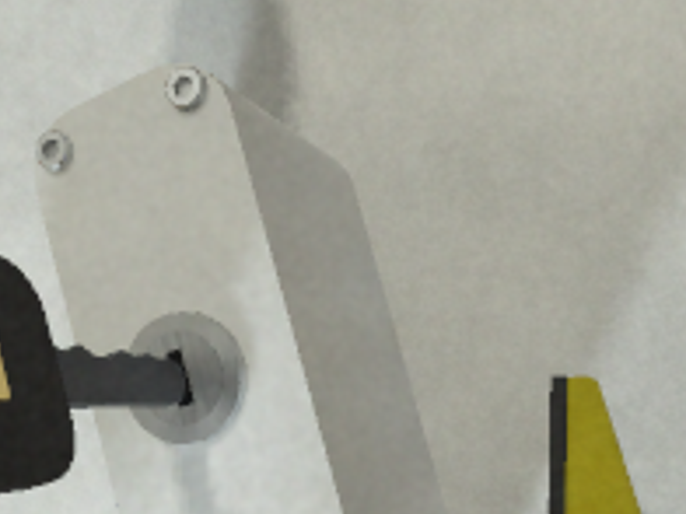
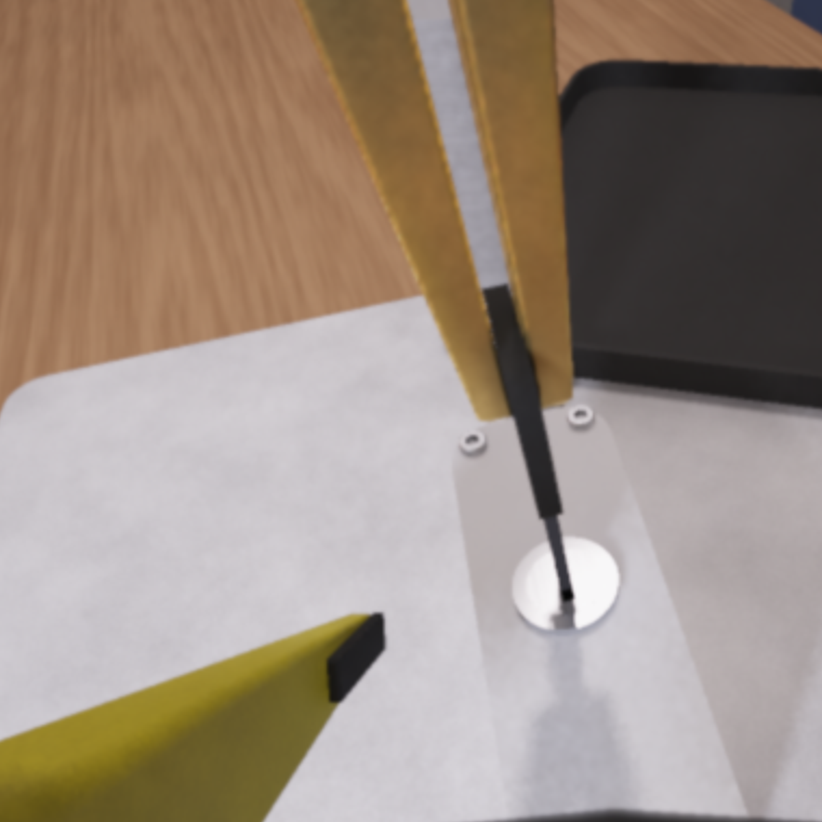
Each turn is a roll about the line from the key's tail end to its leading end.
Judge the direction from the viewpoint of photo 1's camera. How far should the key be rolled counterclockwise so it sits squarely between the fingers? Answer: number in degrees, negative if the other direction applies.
1.0
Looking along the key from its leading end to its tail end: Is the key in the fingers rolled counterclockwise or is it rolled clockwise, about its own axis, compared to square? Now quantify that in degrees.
counterclockwise, 1.0°
